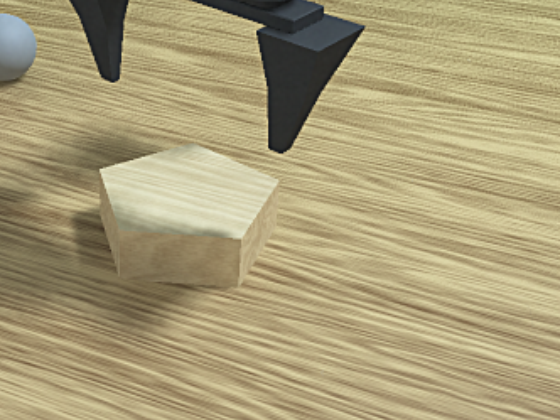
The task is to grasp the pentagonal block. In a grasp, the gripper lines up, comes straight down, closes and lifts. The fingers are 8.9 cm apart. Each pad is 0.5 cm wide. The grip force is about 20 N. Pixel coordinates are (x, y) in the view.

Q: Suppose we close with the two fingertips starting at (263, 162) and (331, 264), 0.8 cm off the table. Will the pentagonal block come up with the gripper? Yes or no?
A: No
